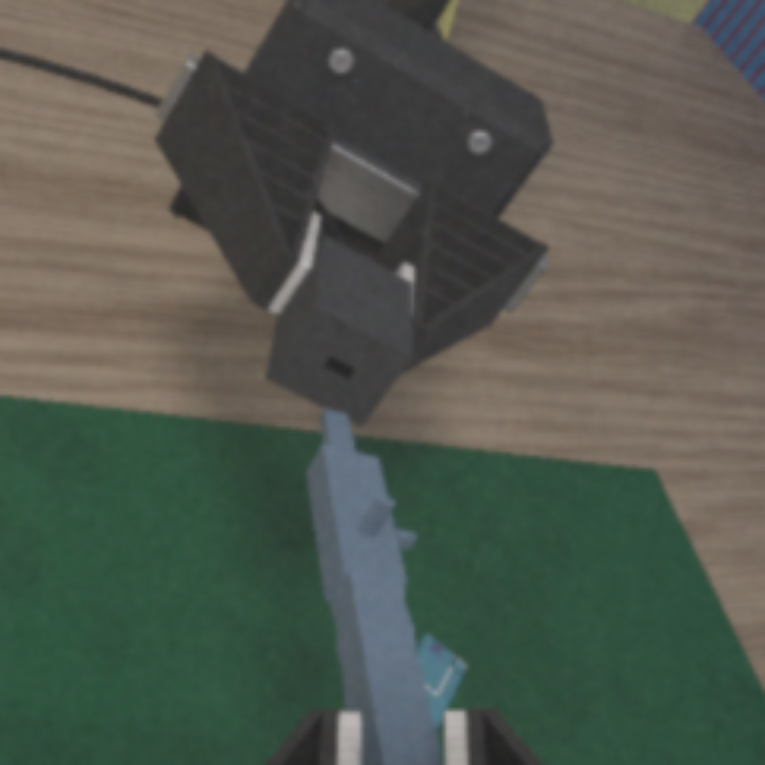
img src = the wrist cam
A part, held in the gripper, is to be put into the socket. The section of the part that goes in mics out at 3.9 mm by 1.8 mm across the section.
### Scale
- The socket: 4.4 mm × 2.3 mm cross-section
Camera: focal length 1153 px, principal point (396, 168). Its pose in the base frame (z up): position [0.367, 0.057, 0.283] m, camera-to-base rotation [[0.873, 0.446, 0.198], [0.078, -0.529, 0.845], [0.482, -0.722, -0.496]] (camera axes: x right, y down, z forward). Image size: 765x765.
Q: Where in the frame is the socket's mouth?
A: (338, 368)
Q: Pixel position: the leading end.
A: (333, 415)
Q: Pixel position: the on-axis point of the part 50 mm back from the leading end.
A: (389, 713)
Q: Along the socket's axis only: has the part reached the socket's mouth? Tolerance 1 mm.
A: no
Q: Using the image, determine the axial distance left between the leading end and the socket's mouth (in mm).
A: 13 mm
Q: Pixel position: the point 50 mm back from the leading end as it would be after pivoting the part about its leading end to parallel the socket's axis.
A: (308, 696)
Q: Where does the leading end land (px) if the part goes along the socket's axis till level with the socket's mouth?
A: (337, 366)
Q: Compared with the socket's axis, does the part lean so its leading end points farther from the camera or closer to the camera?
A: closer
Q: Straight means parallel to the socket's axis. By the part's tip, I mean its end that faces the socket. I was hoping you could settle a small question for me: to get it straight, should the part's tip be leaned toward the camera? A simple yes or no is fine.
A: No
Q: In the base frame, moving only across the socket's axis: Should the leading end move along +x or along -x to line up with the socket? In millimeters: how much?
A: 0 mm
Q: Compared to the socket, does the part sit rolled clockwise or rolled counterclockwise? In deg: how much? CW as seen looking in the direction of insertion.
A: Can't tell exactly from this view: somewhere between 23° clockwise and 13° counterclockwise. I'd look again from closer, or from another side.
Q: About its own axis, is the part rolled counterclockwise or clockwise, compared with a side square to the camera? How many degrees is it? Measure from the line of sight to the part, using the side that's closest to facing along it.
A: Can't tell exactly from this view: probably between 63° clockwise and 26° clockwise. A closer look or another angle would help.
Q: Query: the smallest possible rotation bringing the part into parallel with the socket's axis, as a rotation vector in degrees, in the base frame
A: [1, -2, -11]
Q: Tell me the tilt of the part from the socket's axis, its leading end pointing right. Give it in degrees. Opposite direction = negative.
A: -10
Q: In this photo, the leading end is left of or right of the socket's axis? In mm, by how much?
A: 0 mm
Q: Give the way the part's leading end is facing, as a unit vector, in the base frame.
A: [-0.19, 0.97, -0.17]
